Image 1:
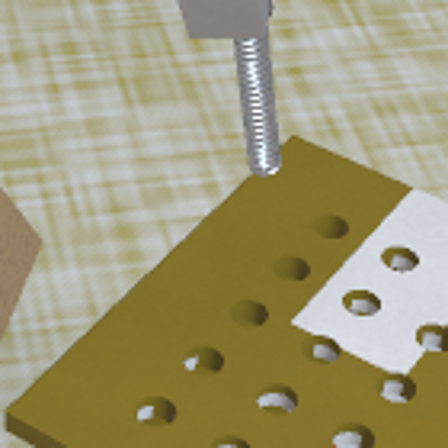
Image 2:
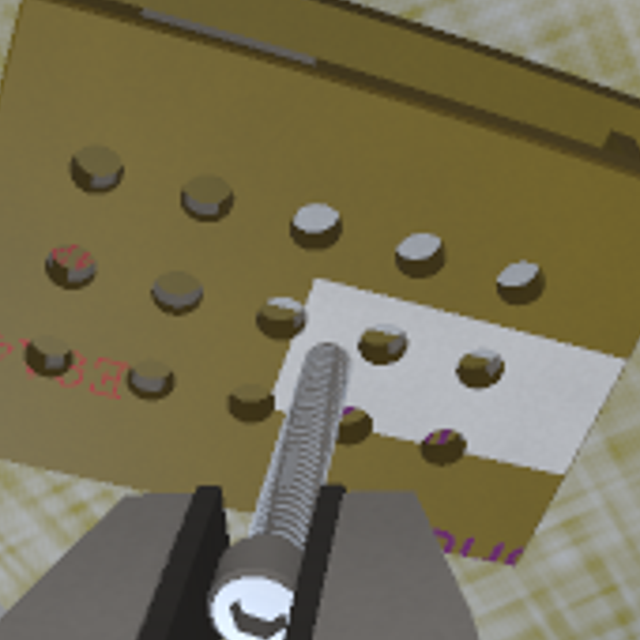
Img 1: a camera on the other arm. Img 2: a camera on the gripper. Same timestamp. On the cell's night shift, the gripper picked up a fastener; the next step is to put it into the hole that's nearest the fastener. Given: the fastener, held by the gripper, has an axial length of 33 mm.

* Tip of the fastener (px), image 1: (265, 164)
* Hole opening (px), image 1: (248, 313)
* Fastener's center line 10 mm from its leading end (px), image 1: (258, 101)
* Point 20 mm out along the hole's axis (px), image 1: (266, 191)
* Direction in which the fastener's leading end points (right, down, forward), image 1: [0.17, 0.55, 0.81]
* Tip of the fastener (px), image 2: (328, 364)
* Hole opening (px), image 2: (316, 227)
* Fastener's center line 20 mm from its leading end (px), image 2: (291, 494)
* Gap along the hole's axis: 24 mm
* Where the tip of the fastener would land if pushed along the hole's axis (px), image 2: (316, 221)
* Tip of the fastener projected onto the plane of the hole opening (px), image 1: (243, 312)
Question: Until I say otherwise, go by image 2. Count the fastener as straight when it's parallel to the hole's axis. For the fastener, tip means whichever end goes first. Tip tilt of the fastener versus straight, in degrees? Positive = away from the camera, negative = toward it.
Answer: +10°
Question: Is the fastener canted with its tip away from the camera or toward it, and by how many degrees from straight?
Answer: Tip away from the camera, 10°
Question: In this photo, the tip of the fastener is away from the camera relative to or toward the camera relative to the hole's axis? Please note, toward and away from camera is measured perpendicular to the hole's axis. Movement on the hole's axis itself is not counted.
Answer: Toward
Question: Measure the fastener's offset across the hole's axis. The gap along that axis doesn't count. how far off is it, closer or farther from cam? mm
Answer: closer, 1 mm
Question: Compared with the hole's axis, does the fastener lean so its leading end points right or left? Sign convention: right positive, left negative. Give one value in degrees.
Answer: 10
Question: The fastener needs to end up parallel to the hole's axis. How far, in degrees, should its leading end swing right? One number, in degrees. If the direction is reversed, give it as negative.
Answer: -10
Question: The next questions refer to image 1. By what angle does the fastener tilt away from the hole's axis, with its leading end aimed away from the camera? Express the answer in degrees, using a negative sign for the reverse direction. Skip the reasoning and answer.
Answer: 9
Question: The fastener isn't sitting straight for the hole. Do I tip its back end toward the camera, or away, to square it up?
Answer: Away
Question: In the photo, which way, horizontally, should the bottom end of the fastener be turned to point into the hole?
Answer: Left
